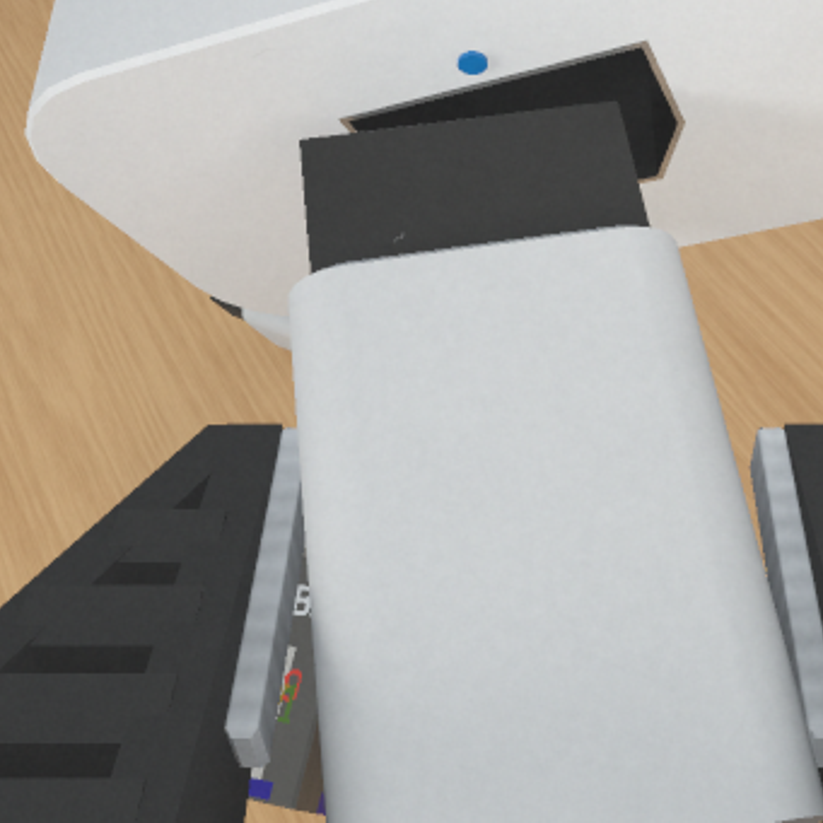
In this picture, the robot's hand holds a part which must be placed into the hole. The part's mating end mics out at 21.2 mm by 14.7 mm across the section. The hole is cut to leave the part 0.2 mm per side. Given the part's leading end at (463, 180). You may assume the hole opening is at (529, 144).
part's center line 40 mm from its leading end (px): (564, 779)
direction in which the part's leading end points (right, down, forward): [-0.17, -0.84, 0.51]
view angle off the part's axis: 56°
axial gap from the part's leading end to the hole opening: 3 mm
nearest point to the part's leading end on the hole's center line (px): (529, 180)
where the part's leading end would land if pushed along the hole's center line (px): (464, 143)
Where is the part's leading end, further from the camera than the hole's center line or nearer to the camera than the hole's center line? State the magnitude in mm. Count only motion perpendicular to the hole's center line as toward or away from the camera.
0 mm
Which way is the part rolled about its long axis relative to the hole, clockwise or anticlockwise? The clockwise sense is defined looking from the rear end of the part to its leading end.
clockwise
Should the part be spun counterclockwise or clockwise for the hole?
Counterclockwise
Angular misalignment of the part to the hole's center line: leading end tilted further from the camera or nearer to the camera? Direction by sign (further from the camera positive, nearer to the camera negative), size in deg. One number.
1
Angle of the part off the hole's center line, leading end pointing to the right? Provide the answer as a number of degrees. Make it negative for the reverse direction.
-9
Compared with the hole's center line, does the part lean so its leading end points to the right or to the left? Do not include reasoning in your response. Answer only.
left
